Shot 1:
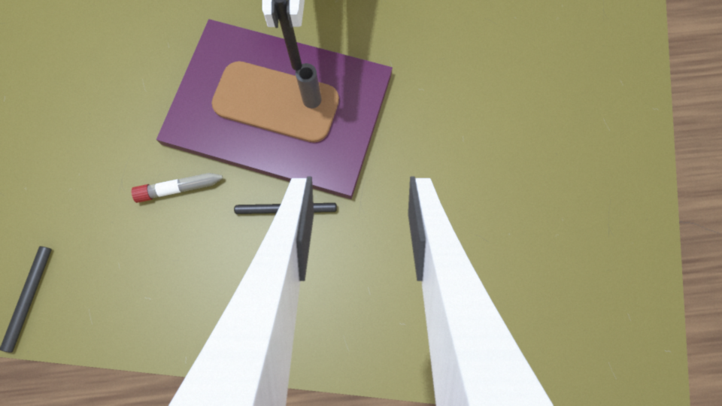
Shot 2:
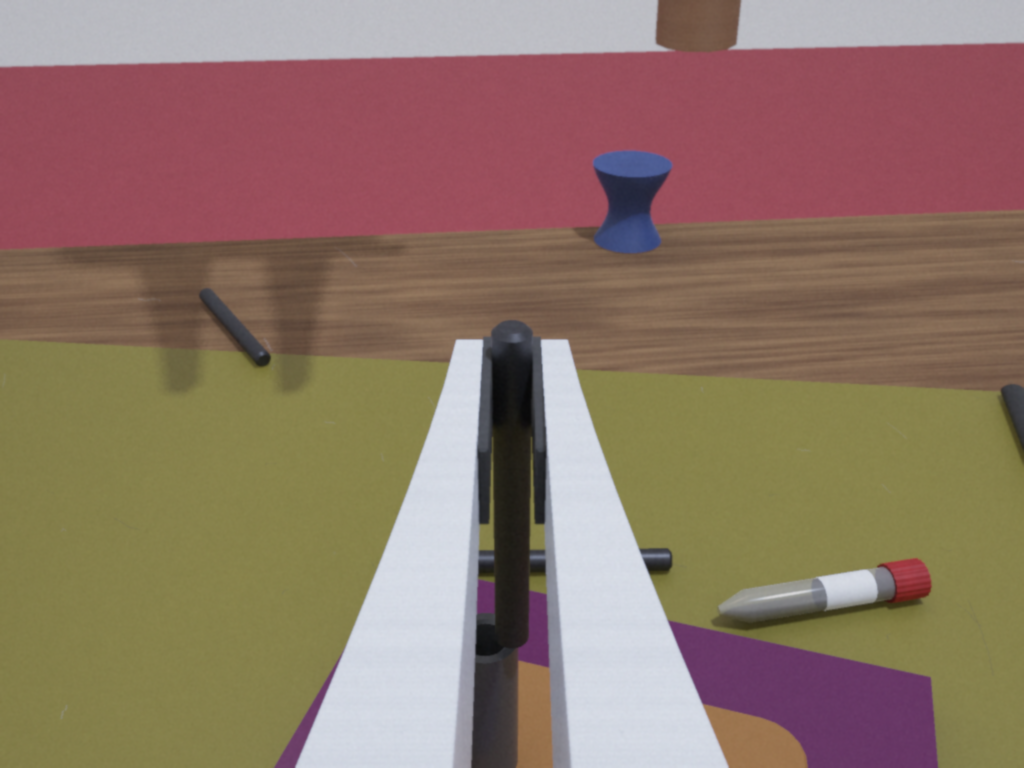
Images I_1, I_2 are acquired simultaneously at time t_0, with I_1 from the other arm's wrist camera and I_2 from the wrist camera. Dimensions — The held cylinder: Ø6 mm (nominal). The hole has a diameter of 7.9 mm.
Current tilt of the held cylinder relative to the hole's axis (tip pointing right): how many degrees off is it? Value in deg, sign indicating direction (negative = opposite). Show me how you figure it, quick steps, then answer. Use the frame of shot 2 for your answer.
Tip at (512, 639)
50 mm back along its center line: (512, 403)
If it were straight, that would be at (512, 403)
The difference has a component of 0.0 px left
At about 6.64 px/mm, that's 0.0 / 6.64 = 0.0 mm
Its rear end leans asin(0.0 / 50) = 0° that way
=> 0
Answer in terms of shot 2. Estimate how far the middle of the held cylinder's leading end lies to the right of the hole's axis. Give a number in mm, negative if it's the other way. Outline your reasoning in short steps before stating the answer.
Tip at (512, 639), hole at (485, 637)
Gap along the axis ≈ 2.3 mm
Pushed straight in, it lands at (512, 648)
Its miss has a component of 26.7 px right
Scale that way ≈ 5.54 px/mm
Offset = 26.7 / 5.54 = 4.8 mm
=> +4.8
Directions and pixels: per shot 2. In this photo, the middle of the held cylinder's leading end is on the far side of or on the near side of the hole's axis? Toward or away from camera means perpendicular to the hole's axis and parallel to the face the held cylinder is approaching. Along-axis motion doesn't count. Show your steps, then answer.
Shot 2: tip at (512, 639), hole at (485, 637)
Shot 1: tip at (297, 66), hole at (305, 72)
Let g be the gap along the axis, d the offset away from shot 2's camera, and s the offset to the right in shot 2
s ≈ 4.8 mm
In shot 2 it looks -0.5 mm out along the axis: 0.69 g + 0.73 d - 0.01 s = -0.5
In shot 1 it looks 4.3 mm out along the axis: 0.5 g - 0.85 d + 0.18 s = 4.3
Solving: g = 2.2 mm, d = -2.7 mm
=> Near side
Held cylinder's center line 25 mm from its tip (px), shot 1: (290, 42)
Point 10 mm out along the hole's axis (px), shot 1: (303, 63)
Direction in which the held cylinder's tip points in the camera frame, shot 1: [0.02, 0.27, 0.96]
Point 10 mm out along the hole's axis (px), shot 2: (484, 597)
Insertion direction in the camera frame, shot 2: [0.00, 0.85, 0.53]
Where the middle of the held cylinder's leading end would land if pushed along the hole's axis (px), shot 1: (297, 68)
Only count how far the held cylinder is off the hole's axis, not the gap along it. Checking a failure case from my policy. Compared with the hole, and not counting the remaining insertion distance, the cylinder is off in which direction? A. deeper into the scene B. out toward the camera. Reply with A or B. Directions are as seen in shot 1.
A
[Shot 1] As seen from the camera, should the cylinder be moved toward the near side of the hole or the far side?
near
